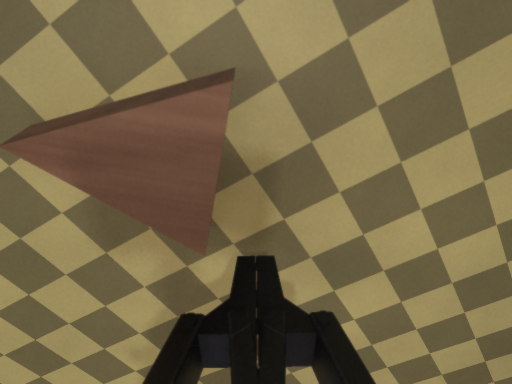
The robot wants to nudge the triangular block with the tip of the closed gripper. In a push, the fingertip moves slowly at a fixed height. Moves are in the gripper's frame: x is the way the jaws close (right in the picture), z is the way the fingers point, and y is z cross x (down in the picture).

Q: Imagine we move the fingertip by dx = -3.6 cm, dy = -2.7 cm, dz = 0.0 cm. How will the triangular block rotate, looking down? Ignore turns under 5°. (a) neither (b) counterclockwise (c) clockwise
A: c

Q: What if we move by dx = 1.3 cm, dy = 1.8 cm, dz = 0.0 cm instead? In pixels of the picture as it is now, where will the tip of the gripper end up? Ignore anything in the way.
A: (286, 301)
